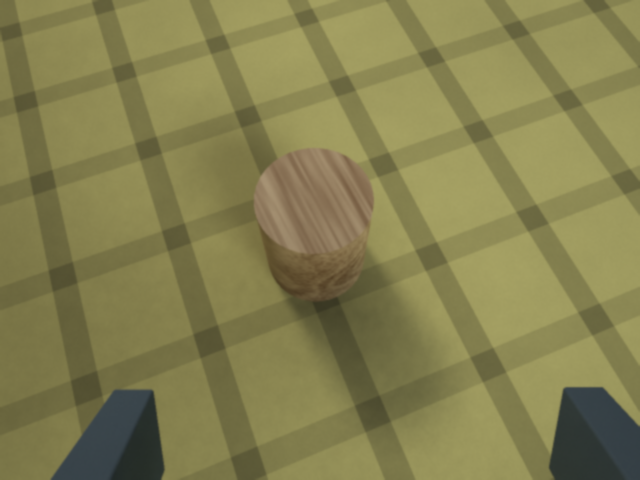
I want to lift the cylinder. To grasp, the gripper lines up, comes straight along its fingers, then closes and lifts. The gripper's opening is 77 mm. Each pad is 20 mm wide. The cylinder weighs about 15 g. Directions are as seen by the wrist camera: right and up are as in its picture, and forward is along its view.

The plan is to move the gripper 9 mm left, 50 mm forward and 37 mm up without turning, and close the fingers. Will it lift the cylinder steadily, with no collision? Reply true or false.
true
